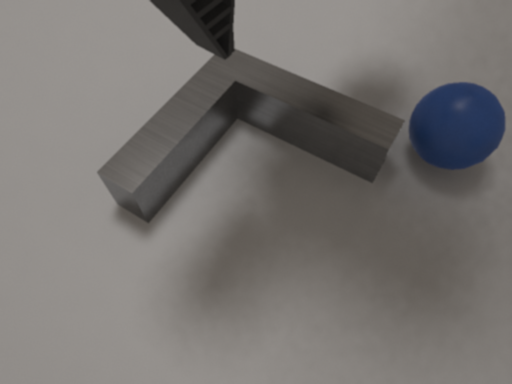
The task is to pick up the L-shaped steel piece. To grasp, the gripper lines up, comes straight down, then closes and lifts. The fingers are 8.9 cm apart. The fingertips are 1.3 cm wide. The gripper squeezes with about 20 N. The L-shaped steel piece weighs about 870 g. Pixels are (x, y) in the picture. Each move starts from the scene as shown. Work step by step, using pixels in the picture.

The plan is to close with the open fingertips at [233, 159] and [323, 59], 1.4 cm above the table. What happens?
Way in: clear.
The fingers overlap it by 1.5 cm from their tips.
Width at the pads: 2.0 cm
Once gripped, the pads press on it head-on.
Weight: about 870 g
Center of mass: [246, 124], 2.3 cm horizontally from the middle of where it's gripped
The pads can hold that.
Answer: It's held firmly, and lifts cleanly.

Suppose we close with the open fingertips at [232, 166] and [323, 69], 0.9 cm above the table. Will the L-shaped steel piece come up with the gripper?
Way in: clear.
The fingers overlap it by 2.0 cm from their tips.
Width at the pads: 2.1 cm
Once gripped, the pads press on it about 5° from head-on.
Weight: about 870 g
Center of mass: [246, 124], 2.3 cm horizontally from the middle of where it's gripped
The pads can hold that.
Answer: Yes.

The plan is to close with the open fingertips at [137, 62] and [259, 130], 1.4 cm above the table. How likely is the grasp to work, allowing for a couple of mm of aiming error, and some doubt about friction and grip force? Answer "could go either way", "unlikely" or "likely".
Way in: clear.
The fingers overlap it by 1.5 cm from their tips.
Width at the pads: 2.0 cm
Once gripped, the pads press on it head-on.
Weight: about 870 g
Center of mass: [246, 124], 2.5 cm horizontally from the middle of where it's gripped
The pads can hold that.
Answer: likely
